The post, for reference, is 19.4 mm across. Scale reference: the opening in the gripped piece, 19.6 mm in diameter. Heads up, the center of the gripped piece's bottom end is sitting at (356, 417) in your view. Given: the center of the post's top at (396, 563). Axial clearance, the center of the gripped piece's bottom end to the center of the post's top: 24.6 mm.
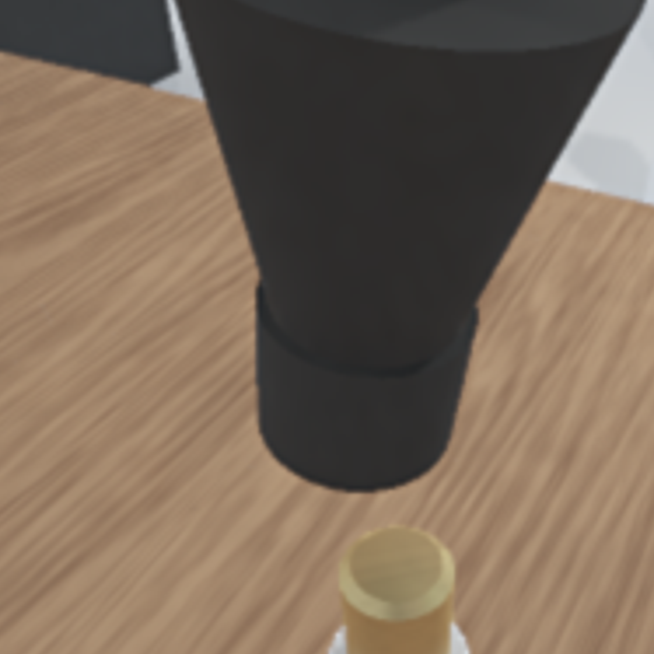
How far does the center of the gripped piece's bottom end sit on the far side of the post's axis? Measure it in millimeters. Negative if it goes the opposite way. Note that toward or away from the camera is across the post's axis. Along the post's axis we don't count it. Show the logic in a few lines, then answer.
Leading end at (356, 417), post at (396, 563)
Gap along the axis ≈ 24.6 mm
Pushed straight on, it lands at (362, 522)
Its miss has a component of 42.8 px further from the camera
Scale that way ≈ 4.65 px/mm
Offset = 42.8 / 4.65 = 9.2 mm
So: 9.2

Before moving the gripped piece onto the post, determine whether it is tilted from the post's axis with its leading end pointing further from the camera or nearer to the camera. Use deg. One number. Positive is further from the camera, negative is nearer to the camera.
5

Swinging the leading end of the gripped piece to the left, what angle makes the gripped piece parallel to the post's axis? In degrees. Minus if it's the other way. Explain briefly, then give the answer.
Leading end at (356, 417)
50 mm back along its center line: (390, 103)
If it were straight, that would be at (334, 85)
The difference has a component of 54.3 px to the right
At about 9.12 px/mm, that's 54.3 / 9.12 = 6.0 mm
Its top leans asin(6.0 / 50) = 7° that way, so its leading end points to the left
So: -7
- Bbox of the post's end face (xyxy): [350, 528, 442, 602]
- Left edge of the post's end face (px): (350, 566)
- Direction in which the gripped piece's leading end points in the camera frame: [-0.13, 0.68, 0.72]
